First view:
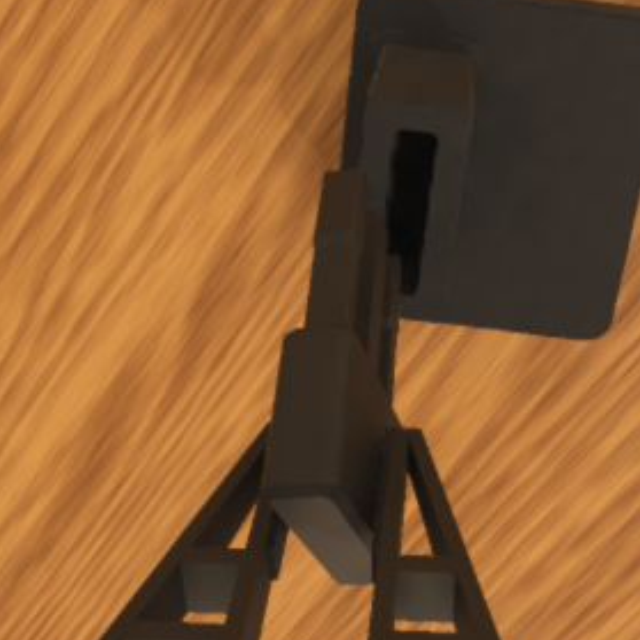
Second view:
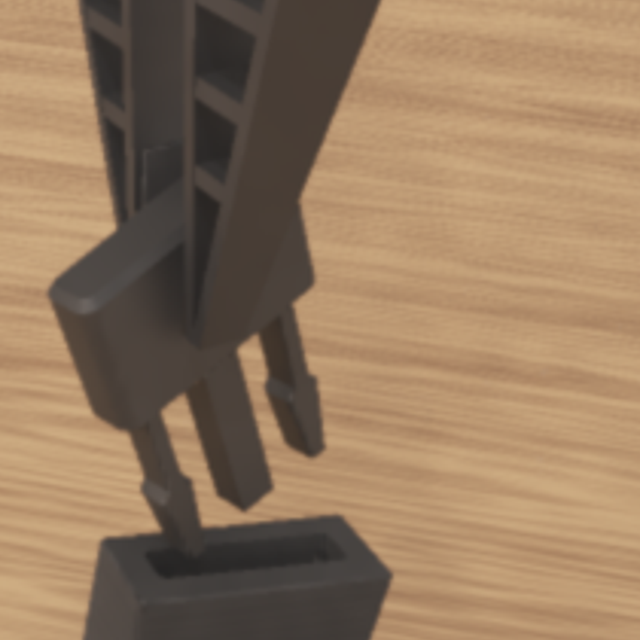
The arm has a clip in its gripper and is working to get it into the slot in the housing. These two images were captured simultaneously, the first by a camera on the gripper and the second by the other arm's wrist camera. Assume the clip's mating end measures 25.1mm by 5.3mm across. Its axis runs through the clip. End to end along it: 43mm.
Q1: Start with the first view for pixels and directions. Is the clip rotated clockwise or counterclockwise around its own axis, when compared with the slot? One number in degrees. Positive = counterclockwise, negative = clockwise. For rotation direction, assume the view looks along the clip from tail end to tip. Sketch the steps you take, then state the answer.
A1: Across its tip, its midline runs from [346, 222] to [384, 218]
Matched to the slot, that would run from [345, 219] to [384, 222]
So it's rolled about 17° counterclockwise
Answer: 17
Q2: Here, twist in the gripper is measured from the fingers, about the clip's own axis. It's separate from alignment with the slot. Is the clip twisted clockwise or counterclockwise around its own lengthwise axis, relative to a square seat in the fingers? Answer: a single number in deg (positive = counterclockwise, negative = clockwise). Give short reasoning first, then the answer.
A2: Across its tip, its midline runs from [346, 222] to [384, 218]
Square in the fingers, that would run from [345, 220] to [384, 221]
So it's rolled about 12° counterclockwise
Answer: 12
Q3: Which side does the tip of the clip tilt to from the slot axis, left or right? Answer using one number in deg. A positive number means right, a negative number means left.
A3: -6
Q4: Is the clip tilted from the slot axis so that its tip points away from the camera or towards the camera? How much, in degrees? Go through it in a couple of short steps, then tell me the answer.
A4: Tip at [365, 220]
30 mm back along its center line: [345, 431]
If it were straight, that would be at [334, 345]
The difference has a component of 102.0 px away from the camera
At about 7.48 px/mm, that's 102.0 / 7.48 = 13.6 mm
Its tail end leans asin(13.6 / 30) = 27° that way, so its tip points towards the camera
Answer: 27 deg towards
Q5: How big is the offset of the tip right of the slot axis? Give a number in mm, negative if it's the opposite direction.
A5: -5.4
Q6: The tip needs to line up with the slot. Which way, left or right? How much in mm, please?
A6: 5.4 mm right
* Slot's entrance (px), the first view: [405, 215]
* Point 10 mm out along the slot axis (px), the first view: [400, 248]
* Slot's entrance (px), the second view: [246, 555]
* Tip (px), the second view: [246, 494]
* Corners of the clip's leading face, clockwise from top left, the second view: [165, 541], [297, 432], [327, 448], [192, 559]
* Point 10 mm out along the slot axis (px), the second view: [264, 486]
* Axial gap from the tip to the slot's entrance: 5.5 mm
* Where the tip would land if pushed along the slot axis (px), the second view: [236, 531]
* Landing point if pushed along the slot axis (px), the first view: [369, 203]
